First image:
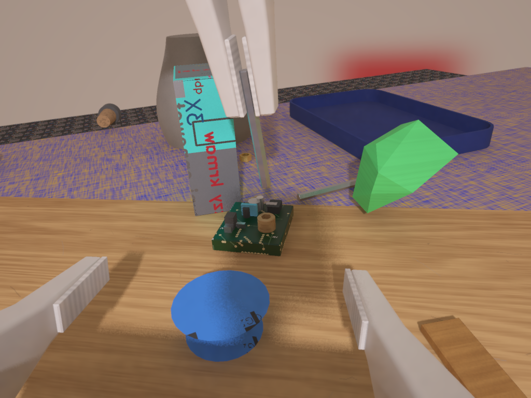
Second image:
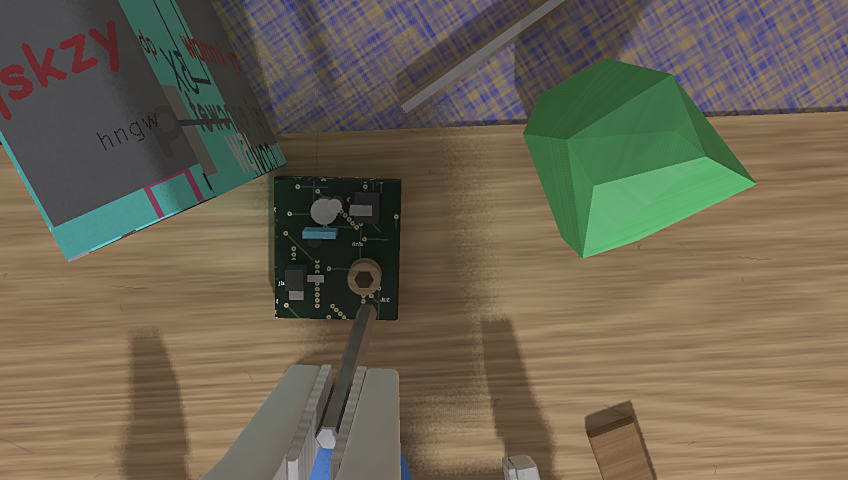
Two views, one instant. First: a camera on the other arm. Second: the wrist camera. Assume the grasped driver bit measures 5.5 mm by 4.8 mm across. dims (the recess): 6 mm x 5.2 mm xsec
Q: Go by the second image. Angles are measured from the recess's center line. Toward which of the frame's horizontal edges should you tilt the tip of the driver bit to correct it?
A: Toward the bottom edge
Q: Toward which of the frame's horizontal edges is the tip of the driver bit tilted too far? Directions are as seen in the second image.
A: Toward the top edge
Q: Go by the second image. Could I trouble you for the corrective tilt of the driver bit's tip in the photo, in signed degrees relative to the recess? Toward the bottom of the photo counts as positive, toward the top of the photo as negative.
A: +7°
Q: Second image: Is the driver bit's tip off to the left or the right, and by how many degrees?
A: The right, 5°
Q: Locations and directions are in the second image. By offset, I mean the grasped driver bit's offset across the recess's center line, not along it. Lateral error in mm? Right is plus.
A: 2 mm
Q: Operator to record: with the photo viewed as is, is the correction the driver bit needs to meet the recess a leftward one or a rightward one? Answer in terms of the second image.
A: Leftward
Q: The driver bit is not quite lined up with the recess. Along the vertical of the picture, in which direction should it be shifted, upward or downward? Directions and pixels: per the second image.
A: Upward
